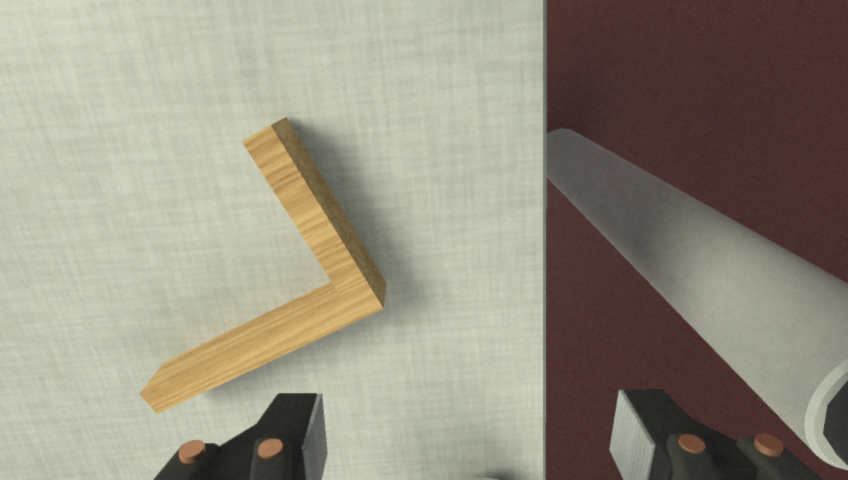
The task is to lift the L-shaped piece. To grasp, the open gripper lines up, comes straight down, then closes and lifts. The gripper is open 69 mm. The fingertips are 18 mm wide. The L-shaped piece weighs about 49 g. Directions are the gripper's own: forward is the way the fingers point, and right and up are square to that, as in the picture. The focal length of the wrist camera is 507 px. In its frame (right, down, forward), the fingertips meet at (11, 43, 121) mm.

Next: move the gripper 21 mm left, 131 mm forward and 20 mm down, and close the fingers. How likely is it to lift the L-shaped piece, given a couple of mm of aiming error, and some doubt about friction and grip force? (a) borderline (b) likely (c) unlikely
a
